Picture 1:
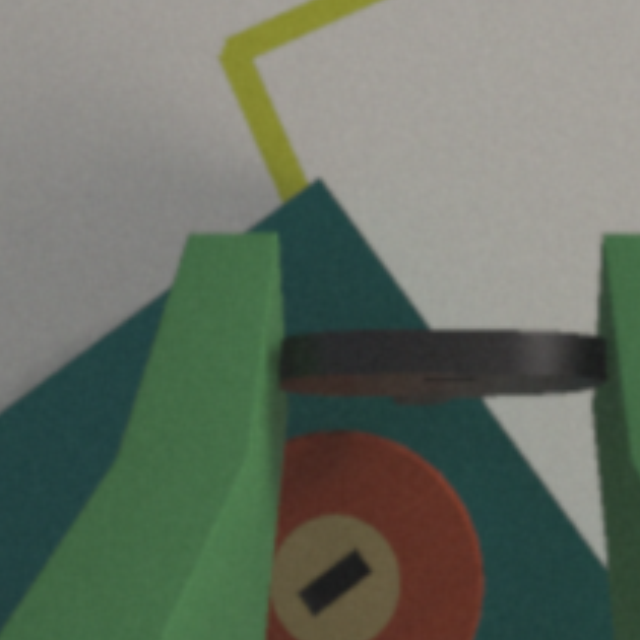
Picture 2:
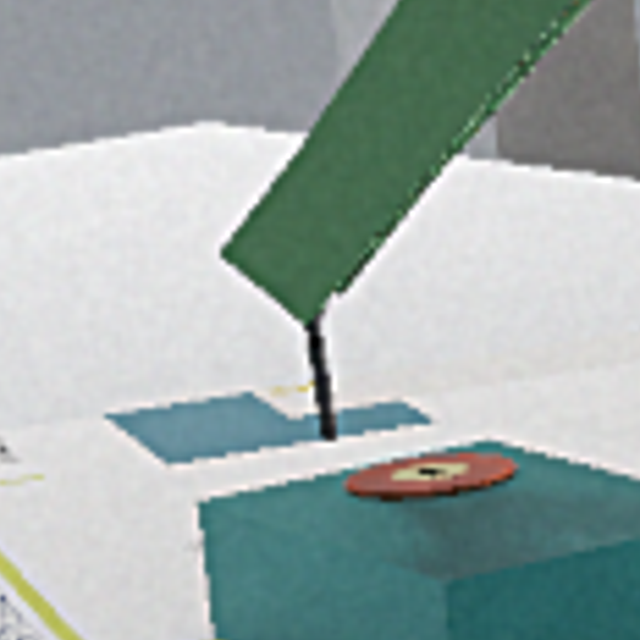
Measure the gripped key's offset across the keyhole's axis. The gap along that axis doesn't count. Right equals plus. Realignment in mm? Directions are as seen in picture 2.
15.6 mm
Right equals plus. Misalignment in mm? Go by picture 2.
-15.6 mm
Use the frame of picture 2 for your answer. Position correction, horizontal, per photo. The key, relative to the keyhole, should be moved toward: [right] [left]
Right
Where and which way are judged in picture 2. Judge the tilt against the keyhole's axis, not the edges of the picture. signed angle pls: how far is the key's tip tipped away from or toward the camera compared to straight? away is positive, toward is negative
-7.1°
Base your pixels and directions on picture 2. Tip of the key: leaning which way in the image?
Right
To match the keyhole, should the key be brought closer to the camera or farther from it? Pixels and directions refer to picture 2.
Closer
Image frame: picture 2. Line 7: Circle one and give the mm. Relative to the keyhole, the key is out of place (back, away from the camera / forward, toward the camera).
Back, away from the camera, 10.1 mm
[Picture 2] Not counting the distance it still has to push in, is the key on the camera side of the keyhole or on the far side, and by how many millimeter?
On the far side, 10.1 mm.
